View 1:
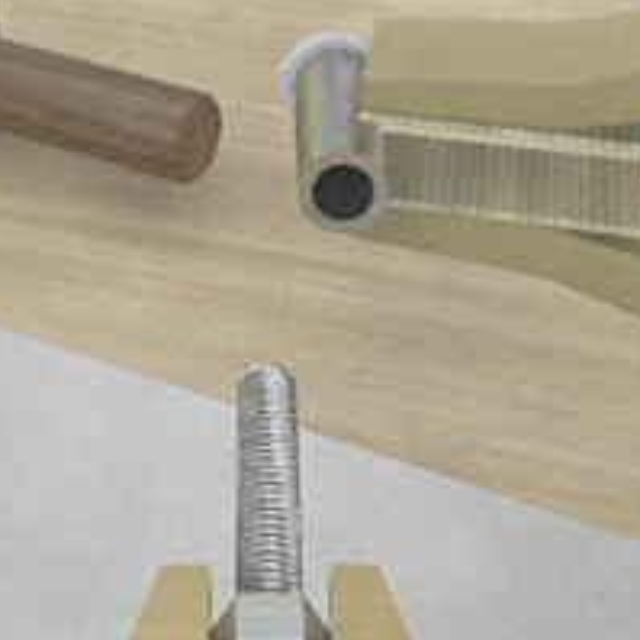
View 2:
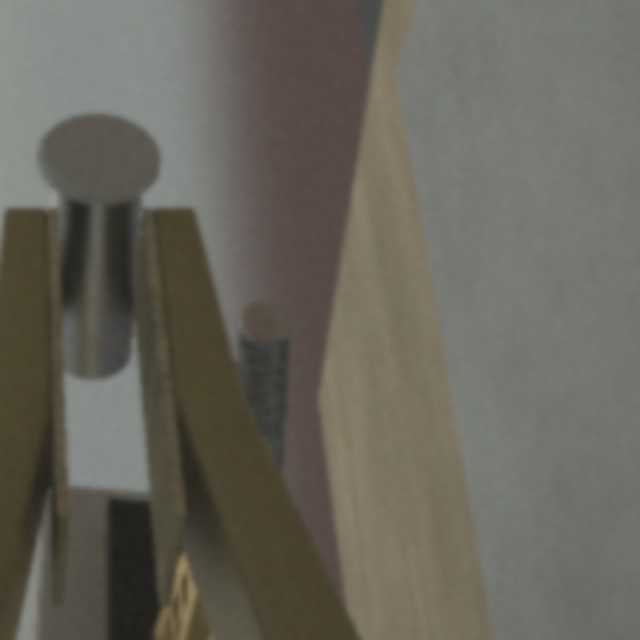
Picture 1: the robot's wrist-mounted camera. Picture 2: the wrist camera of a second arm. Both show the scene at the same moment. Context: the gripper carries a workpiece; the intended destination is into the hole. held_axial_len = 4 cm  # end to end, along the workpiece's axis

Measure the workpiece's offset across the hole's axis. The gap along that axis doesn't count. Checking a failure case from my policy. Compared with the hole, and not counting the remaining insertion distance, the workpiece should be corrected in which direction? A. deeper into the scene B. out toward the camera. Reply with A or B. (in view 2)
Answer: B

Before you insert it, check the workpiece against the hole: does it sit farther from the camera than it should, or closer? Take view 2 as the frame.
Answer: Farther

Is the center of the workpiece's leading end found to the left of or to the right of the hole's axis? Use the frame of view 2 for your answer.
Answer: right

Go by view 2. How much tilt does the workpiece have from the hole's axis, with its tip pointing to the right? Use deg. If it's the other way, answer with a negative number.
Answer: -4

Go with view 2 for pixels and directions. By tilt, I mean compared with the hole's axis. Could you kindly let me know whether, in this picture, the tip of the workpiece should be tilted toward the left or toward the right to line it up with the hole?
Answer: The tip should be tilted toward the right.
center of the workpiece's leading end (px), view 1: (266, 386)
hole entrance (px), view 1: (343, 192)
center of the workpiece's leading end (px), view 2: (264, 320)
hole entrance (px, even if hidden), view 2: (90, 346)
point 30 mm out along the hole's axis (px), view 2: (82, 523)
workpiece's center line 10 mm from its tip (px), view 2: (262, 382)
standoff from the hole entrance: 3 mm
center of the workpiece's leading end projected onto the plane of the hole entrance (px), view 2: (266, 301)
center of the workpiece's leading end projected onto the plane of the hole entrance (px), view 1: (266, 369)

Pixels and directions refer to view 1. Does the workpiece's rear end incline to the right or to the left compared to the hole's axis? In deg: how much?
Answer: 0°
